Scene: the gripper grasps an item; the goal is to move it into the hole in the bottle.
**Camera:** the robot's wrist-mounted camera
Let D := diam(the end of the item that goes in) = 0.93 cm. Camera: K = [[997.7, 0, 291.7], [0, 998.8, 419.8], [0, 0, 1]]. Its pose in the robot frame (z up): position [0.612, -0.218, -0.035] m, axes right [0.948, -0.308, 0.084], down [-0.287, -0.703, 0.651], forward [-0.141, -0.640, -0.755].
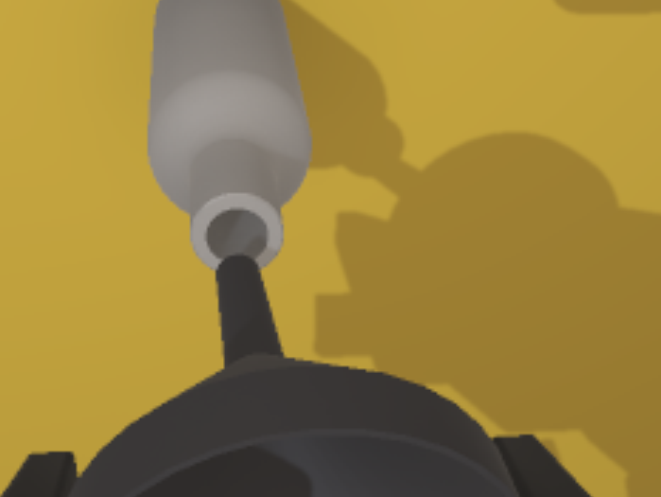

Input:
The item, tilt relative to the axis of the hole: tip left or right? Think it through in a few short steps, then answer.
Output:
Tip at [237, 273]
50 mm back along its center line: [276, 480]
If it were straight, that would be at [254, 482]
The difference has a component of 22.5 px right
At about 7.72 px/mm, that's 22.5 / 7.72 = 2.9 mm
Its rear end leans asin(2.9 / 50) = 3° that way, so its tip points left
So: left
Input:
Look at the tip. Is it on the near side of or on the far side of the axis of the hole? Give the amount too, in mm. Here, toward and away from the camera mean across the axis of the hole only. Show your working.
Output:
Tip at [237, 273], hole at [237, 236]
Gap along the axis ≈ 7.9 mm
Pushed straight in, it lands at [235, 249]
Its miss has a component of 12.3 px to the far side
Scale that way ≈ 5.07 px/mm
Offset = 12.3 / 5.07 = 2.4 mm
So: 2.4 mm to the far side
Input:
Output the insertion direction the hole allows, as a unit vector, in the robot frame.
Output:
[0.00, 0.00, -1.00]
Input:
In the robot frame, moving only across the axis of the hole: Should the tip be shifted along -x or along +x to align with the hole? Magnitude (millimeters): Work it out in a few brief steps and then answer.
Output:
Move right ≈ 0.4 mm, along [0.96, -0.28, 0.00]
Move to the far side ≈ -2.4 mm, along [-0.28, -0.96, 0.00]
x: 0.4 × 0.96 + -2.4 × -0.28 = 1.1 mm
So: 1.1 mm +x
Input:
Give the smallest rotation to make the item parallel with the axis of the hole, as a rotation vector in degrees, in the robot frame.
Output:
[-1, -3, 0]
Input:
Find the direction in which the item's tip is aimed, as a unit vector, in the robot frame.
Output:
[-0.06, 0.02, -1.00]
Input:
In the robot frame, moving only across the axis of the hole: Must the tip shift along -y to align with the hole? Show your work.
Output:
Move right ≈ 0.4 mm, along [0.96, -0.28, 0.00]
Move to the far side ≈ -2.4 mm, along [-0.28, -0.96, 0.00]
y: 0.4 × -0.28 + -2.4 × -0.96 = 2.2 mm
So: no
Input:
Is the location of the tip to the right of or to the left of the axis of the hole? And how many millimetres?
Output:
0.4 mm left
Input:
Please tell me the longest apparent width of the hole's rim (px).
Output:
63
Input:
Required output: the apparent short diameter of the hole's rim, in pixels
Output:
55
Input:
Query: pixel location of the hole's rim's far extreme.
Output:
[239, 263]
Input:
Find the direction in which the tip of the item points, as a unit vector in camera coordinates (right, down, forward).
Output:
[-0.14, -0.65, 0.75]
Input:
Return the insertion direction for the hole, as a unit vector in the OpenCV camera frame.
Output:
[-0.08, -0.65, 0.75]
